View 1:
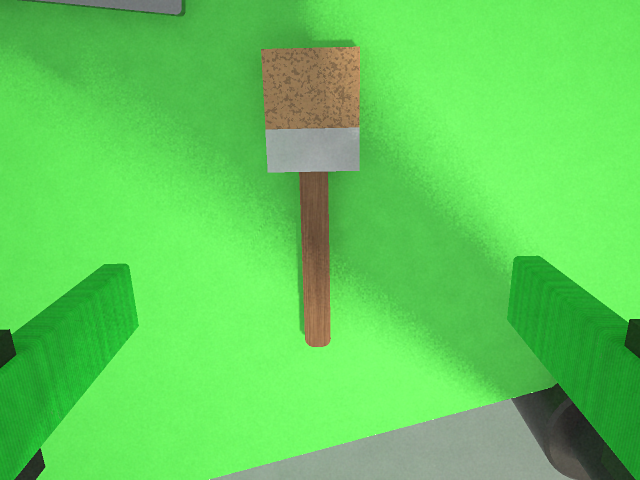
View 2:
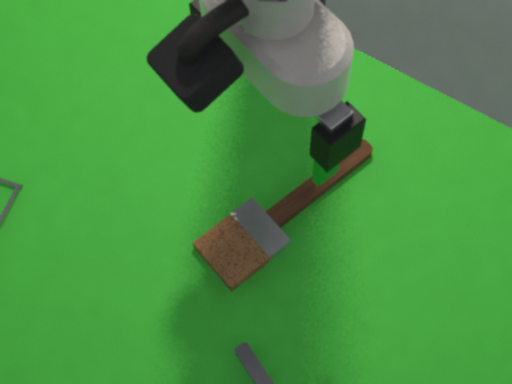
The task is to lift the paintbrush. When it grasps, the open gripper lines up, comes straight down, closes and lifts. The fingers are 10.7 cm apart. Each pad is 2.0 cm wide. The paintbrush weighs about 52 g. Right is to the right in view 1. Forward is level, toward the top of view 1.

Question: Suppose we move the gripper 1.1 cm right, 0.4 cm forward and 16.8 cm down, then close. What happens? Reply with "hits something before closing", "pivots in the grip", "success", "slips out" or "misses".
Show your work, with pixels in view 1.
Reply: Open fingertips: (256, 178) and (425, 174)
Their height above the table: 0.6 cm
Way in: clear.
The fingers overlap it by 0.7 cm from their tips.
Width at the pads: 5.6 cm
Once gripped, the pads press on it head-on.
Weight: about 52 g
Center of mass: (313, 172), 0.1 cm horizontally from the middle of where it's gripped
The pads can hold that.
Answer: success
